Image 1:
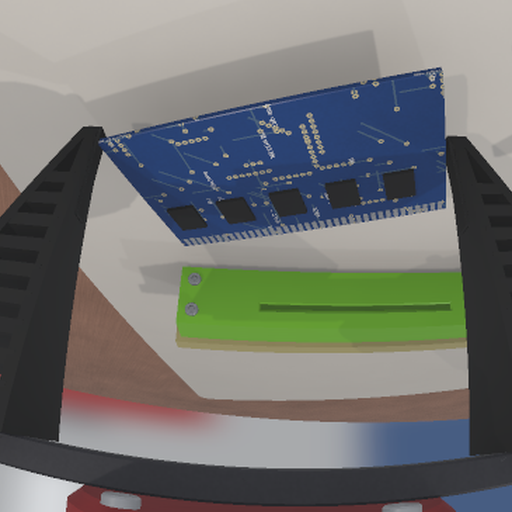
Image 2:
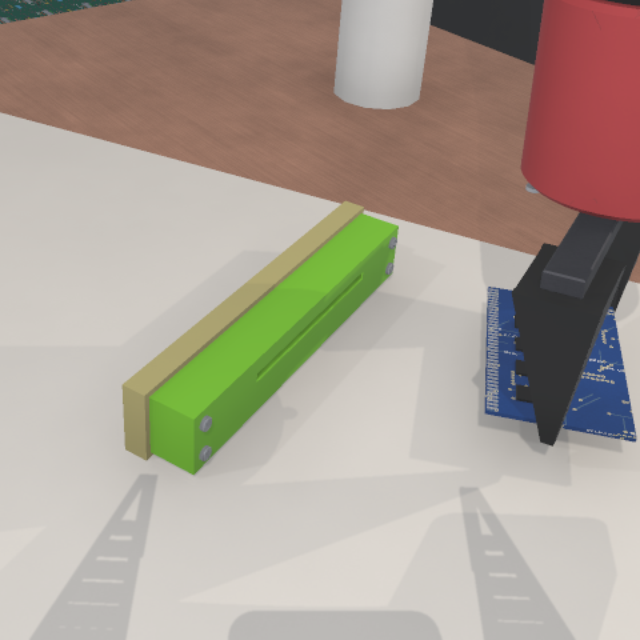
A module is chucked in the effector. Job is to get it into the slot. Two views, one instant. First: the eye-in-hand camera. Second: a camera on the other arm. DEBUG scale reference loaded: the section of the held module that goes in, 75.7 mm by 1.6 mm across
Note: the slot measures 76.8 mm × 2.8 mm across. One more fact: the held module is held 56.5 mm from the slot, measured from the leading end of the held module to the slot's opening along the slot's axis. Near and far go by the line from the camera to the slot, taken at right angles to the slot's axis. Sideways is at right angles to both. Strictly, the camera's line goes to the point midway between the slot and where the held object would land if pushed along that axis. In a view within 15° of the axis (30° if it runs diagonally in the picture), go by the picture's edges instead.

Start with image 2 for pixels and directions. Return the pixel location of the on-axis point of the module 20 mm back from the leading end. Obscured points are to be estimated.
(543, 354)
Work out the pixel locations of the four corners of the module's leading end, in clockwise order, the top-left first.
(488, 288), (485, 406), (484, 410), (487, 291)
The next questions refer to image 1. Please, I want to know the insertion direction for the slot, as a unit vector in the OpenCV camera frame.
[-0.04, 0.63, 0.78]
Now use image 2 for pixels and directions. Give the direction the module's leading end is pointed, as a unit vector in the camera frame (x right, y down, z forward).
[-0.97, -0.16, 0.18]
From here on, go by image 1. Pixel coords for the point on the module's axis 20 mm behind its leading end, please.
(290, 185)
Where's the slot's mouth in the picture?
(359, 308)
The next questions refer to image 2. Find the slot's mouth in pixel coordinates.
(314, 322)
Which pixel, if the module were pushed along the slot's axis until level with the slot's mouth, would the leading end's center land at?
(348, 291)
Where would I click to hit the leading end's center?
(486, 344)
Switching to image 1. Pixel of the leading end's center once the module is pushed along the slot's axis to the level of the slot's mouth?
(290, 304)
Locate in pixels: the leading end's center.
(309, 228)
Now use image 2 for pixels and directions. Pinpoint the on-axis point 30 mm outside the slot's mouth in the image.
(387, 352)
